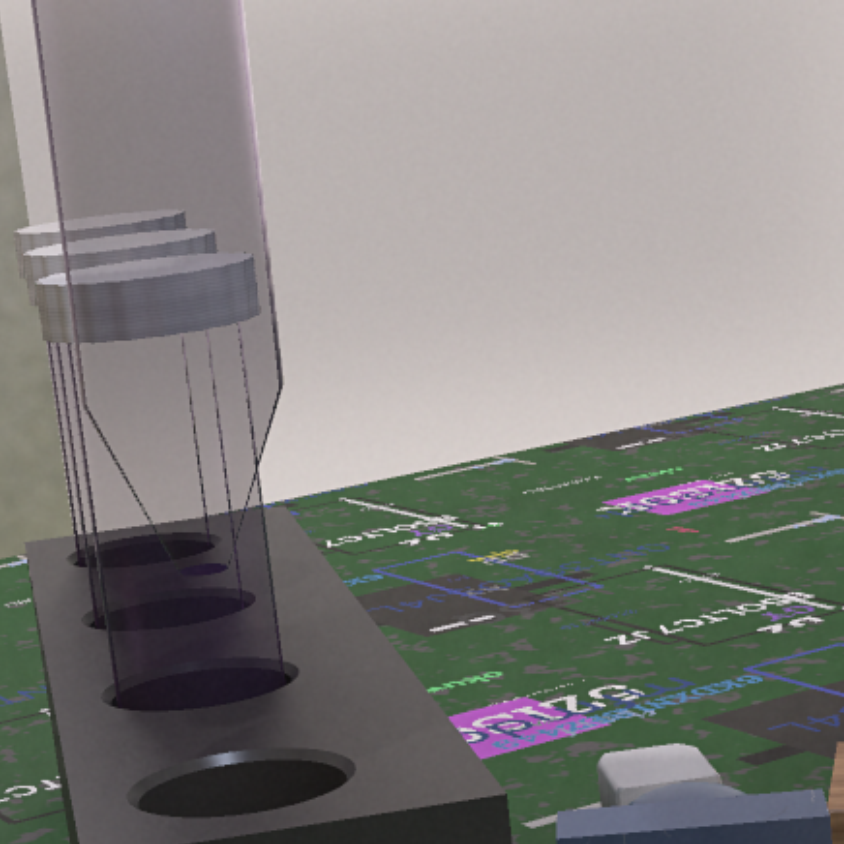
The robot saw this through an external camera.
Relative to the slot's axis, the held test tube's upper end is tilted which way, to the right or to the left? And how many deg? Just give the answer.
right, 0.8 degrees
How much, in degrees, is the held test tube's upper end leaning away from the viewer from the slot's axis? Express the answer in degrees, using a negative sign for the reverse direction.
-1.9
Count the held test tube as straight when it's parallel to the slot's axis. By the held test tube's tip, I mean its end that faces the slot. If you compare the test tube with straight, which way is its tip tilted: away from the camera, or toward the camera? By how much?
Away from the camera, 1.9 degrees
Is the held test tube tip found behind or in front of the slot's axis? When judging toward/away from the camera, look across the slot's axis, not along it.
behind
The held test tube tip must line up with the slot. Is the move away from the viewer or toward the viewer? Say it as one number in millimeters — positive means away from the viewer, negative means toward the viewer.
-1.8
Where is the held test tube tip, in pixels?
[203, 569]
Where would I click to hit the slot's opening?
[241, 781]
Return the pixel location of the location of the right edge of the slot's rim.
[345, 767]
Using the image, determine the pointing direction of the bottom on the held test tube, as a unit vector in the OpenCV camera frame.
[0.09, 0.96, 0.27]
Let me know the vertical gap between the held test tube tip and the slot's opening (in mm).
26.6 mm
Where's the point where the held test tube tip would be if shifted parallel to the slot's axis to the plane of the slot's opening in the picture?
[231, 778]
